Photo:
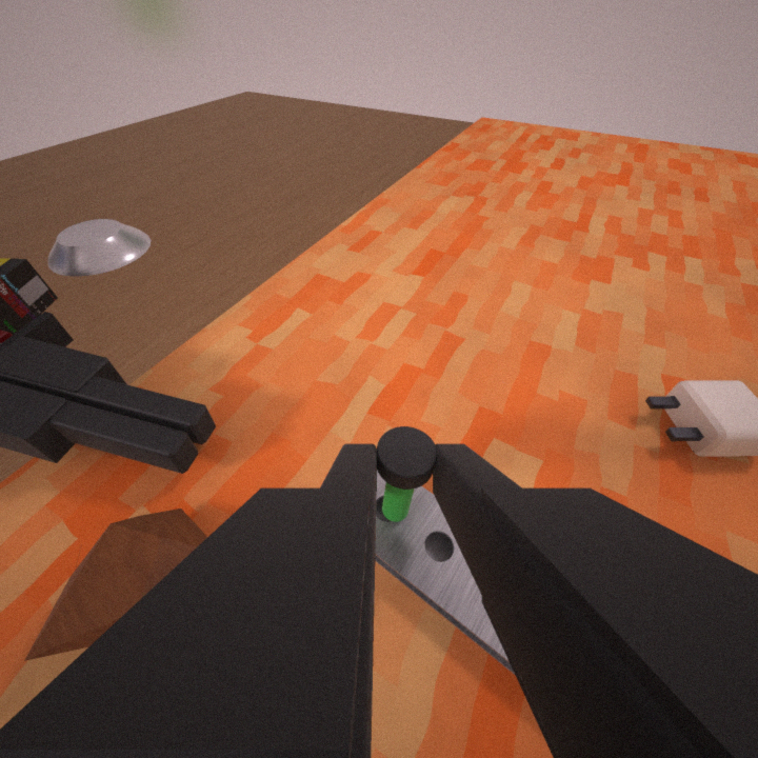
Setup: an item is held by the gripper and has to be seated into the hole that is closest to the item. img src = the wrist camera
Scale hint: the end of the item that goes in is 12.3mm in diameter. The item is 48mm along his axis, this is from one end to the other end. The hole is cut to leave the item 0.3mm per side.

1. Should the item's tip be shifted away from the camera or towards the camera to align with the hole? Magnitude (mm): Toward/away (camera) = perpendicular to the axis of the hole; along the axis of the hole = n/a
0.7 mm away
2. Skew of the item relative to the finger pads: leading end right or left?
Left
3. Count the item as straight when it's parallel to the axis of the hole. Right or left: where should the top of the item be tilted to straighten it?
left
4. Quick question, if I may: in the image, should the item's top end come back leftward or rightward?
It should come back 3.0° leftward.
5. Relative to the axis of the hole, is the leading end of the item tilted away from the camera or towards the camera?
Towards
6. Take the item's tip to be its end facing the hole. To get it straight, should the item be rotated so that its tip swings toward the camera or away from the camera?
Away from the camera
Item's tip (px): (395, 508)
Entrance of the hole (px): (387, 508)
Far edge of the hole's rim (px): (388, 494)
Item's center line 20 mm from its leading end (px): (399, 487)
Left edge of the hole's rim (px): (373, 506)
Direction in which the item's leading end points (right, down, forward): [-0.06, 0.71, 0.70]
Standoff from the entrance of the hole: 1.7 mm
